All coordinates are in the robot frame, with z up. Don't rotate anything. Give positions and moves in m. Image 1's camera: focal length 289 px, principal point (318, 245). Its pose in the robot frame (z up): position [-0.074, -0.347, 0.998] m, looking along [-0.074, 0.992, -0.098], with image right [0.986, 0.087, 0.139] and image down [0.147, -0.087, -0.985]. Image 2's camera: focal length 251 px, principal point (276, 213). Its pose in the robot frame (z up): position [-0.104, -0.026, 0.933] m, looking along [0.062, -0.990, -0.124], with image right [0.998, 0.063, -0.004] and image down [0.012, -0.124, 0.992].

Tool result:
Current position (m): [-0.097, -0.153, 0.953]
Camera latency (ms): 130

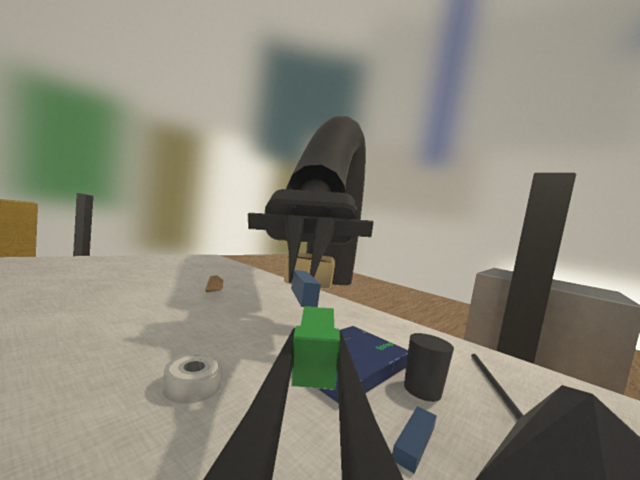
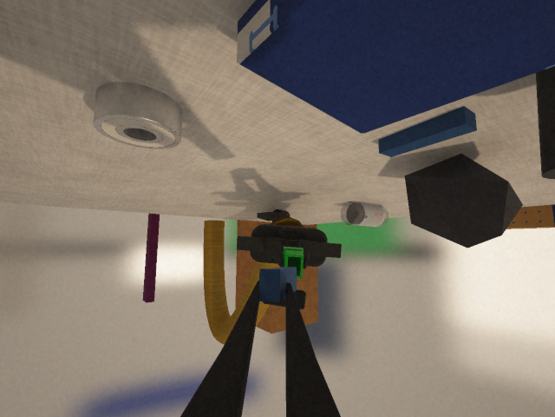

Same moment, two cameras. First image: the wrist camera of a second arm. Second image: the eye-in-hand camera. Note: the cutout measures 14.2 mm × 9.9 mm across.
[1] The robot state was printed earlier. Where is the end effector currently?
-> [-0.097, -0.153, 0.953]

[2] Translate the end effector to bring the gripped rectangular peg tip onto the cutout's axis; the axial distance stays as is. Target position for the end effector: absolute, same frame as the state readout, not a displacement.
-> [-0.092, -0.153, 0.952]

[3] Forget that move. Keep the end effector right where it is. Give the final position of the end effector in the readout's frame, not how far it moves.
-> [-0.097, -0.153, 0.953]
